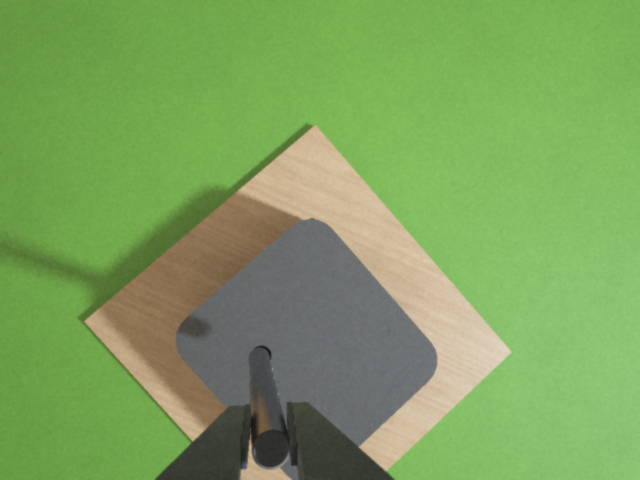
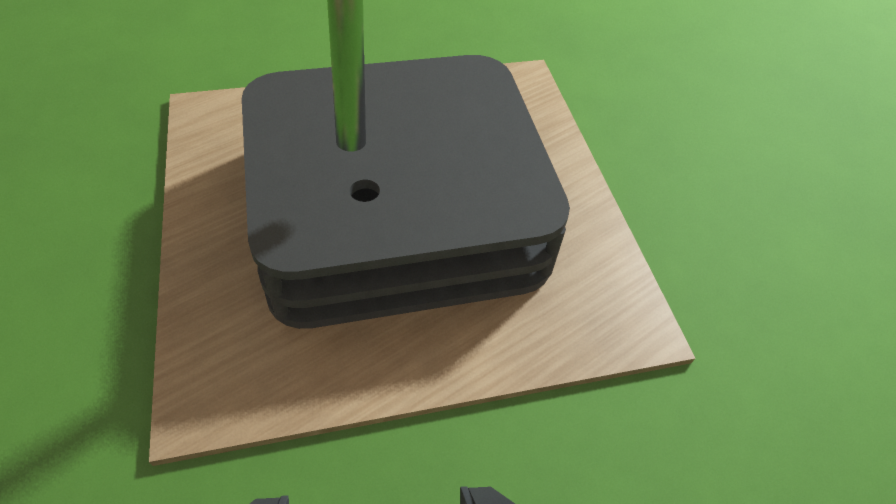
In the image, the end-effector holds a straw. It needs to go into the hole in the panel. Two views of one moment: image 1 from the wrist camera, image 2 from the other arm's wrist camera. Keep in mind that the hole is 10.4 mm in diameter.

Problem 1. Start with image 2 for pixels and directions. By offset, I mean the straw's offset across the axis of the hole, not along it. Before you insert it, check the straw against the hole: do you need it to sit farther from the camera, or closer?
Closer

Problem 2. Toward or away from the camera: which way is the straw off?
Away from the camera

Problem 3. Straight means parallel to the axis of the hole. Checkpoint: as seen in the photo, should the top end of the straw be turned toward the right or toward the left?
left

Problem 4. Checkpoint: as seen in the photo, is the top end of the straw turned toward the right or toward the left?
right

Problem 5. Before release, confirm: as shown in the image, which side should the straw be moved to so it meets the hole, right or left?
Right

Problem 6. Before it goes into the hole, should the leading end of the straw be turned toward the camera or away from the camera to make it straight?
away

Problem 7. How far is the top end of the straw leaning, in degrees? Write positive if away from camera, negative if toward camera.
+5°
